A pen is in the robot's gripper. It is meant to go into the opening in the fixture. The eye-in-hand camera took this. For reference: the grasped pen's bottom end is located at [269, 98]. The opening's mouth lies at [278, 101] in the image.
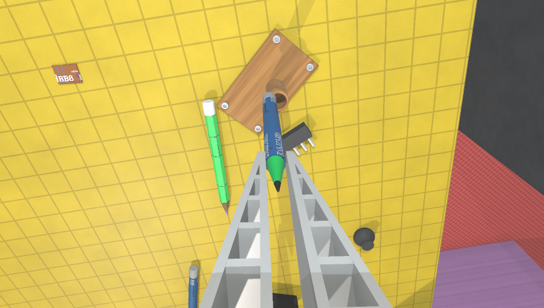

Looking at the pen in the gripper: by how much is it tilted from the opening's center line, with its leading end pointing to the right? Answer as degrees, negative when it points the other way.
+1
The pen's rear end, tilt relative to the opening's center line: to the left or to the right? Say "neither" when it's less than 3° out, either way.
neither
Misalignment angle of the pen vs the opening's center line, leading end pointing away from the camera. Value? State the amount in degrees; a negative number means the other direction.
+3
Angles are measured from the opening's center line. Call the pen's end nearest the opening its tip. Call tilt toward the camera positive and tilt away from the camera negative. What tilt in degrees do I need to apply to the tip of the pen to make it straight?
+3°
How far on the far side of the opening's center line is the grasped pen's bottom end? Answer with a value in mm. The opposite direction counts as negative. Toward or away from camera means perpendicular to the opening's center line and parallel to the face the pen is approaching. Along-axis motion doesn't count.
-4.2
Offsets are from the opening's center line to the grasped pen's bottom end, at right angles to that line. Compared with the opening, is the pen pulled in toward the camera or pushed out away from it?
Pulled in
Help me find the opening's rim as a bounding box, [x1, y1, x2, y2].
[270, 93, 286, 109]
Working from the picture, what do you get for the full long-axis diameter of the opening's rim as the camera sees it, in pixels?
17 px
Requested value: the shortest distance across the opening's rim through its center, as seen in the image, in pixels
16 px
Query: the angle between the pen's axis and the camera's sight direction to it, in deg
17°
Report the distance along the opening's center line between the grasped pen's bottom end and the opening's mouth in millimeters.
0.4 mm
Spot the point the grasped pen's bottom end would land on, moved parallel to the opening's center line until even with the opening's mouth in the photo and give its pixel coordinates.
[269, 98]
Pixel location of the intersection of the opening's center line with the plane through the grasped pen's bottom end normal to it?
[278, 101]
